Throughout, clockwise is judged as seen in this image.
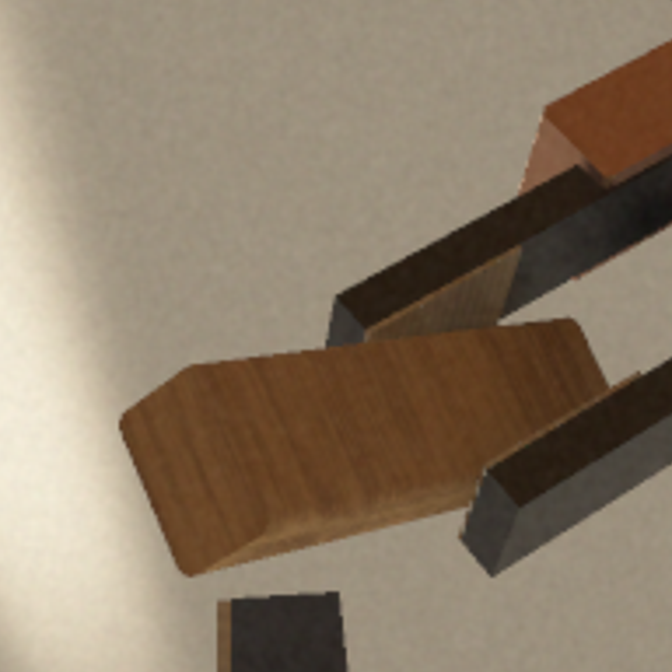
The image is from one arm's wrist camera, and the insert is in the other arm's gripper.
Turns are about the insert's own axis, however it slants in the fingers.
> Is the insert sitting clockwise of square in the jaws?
yes
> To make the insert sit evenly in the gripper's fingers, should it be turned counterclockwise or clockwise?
counterclockwise
